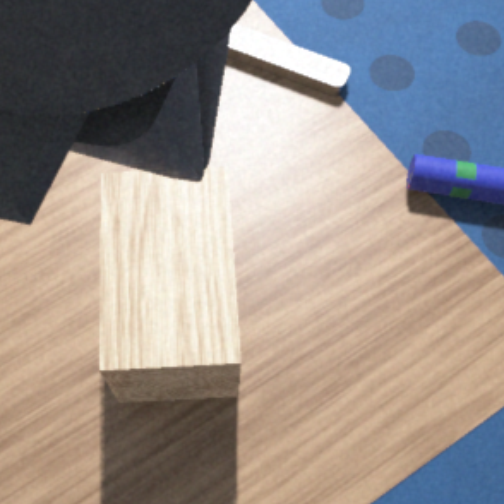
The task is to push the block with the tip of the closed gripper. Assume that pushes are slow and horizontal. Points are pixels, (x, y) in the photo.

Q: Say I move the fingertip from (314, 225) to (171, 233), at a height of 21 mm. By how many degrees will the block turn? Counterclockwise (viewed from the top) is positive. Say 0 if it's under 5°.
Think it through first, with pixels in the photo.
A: In the photo, it goes mostly left.
The center of mass is at (171, 287). Projected to the push's height, it's at (172, 291).
The push's line passes above the center of mass.
Pushing left, above the center of mass, turns it counterclockwise.
Answer: 50
